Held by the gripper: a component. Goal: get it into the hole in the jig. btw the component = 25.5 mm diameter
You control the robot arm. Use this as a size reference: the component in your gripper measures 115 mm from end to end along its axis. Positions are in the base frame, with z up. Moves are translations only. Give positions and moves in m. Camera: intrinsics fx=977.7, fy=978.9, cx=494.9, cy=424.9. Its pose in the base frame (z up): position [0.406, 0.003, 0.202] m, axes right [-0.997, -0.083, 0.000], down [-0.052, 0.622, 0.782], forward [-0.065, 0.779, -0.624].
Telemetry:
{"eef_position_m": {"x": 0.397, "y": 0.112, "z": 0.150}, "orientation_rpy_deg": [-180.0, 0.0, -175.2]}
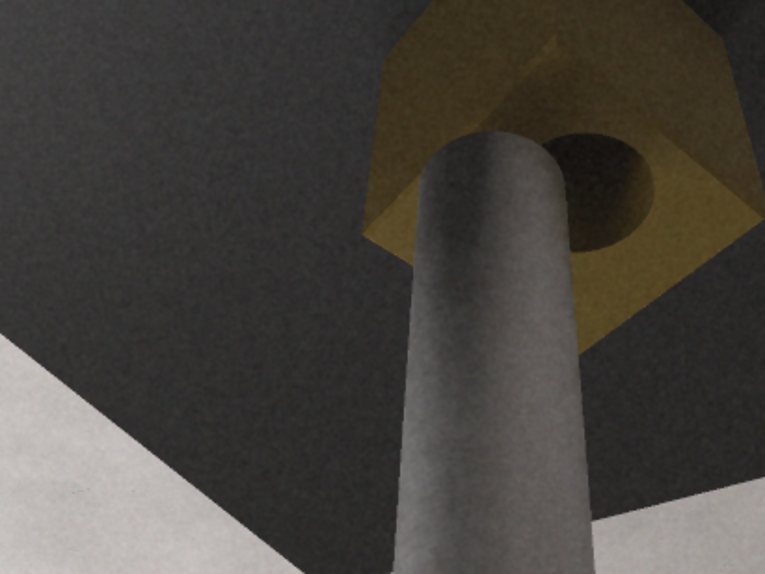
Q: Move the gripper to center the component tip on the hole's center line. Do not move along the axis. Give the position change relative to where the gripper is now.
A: {"x": -0.017, "y": 0.007, "z": 0.000}
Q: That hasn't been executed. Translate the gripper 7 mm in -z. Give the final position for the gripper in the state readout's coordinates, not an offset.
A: {"x": 0.397, "y": 0.112, "z": 0.143}
